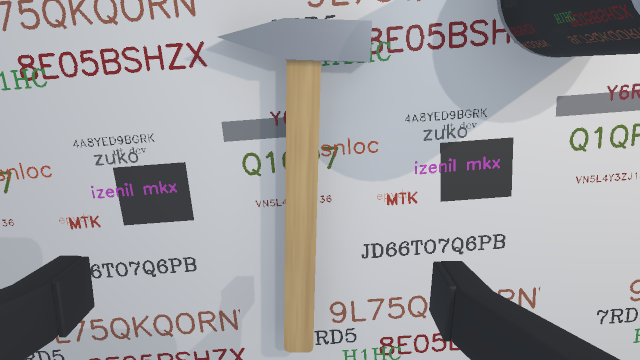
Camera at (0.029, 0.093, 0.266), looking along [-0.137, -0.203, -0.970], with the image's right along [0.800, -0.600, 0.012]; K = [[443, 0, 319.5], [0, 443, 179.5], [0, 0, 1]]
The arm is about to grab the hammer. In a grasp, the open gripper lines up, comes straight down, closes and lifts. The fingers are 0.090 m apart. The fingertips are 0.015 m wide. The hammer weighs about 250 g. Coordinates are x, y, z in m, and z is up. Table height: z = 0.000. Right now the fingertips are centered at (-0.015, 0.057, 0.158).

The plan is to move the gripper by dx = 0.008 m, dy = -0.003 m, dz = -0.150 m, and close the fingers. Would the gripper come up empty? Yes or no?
No

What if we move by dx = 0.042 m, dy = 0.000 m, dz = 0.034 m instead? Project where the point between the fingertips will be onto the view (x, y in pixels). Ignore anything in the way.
(425, 242)

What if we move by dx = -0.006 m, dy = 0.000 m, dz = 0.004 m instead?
(241, 304)

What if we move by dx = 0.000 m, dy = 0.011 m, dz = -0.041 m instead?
(256, 205)
